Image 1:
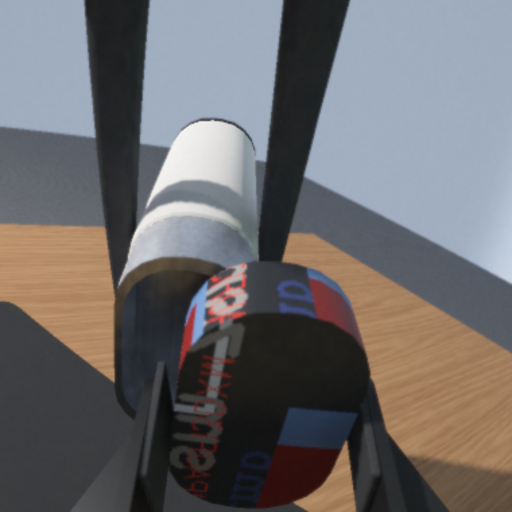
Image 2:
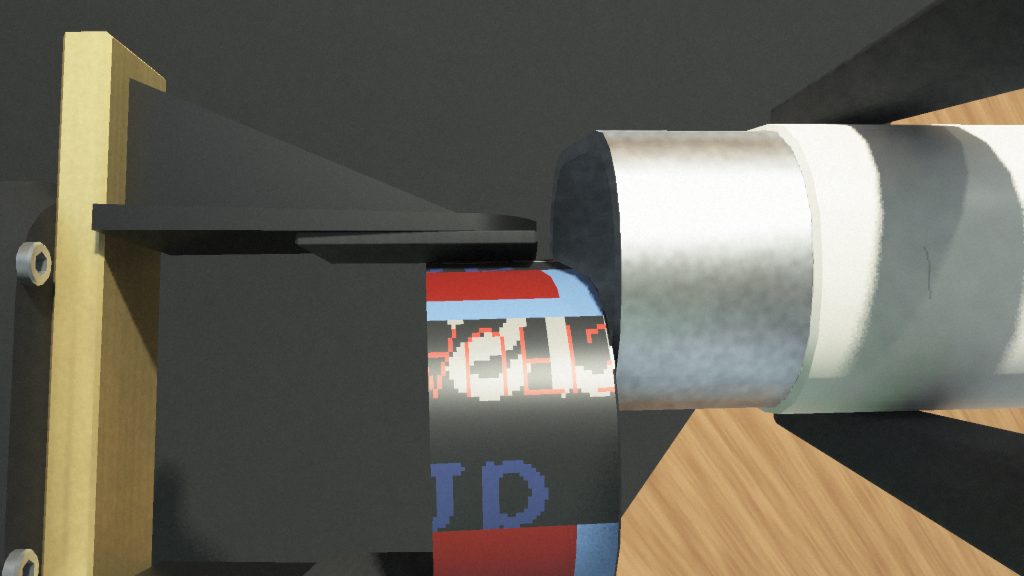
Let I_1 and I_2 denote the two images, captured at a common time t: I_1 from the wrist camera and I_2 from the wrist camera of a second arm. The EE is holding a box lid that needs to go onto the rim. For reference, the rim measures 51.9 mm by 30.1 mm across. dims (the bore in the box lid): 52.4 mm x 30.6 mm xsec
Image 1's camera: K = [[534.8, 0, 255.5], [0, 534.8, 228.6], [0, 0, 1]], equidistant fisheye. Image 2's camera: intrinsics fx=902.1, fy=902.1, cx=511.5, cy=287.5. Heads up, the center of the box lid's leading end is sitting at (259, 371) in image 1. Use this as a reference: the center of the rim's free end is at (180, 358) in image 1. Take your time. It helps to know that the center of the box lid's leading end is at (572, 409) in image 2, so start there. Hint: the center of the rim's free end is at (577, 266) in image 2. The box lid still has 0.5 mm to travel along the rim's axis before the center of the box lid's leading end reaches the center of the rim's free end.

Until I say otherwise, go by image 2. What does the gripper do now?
Twist the box lid 2 deg anticlockwise, as seen from its rear end. Shift the box lid 17.5 mm toward the top of the picture and 3.0 mm toward the viewer. Then guide it straight on.
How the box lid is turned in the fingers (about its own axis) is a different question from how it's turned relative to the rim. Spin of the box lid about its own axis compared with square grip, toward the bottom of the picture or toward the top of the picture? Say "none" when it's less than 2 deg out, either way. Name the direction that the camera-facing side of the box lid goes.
Down
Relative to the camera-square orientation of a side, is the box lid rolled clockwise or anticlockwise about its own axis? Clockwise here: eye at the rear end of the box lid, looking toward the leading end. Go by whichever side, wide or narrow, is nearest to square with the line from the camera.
Clockwise
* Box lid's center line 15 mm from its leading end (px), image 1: (262, 420)
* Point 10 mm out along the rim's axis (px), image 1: (176, 389)
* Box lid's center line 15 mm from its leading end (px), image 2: (450, 414)
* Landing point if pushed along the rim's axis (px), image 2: (576, 409)
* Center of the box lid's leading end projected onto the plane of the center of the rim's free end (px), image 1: (259, 370)
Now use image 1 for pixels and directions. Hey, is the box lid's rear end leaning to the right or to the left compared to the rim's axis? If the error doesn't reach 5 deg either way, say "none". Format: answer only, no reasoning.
none
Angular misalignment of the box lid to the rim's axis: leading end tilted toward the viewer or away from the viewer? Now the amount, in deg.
0 deg
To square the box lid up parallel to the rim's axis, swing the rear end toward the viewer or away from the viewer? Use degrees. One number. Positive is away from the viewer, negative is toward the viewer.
0
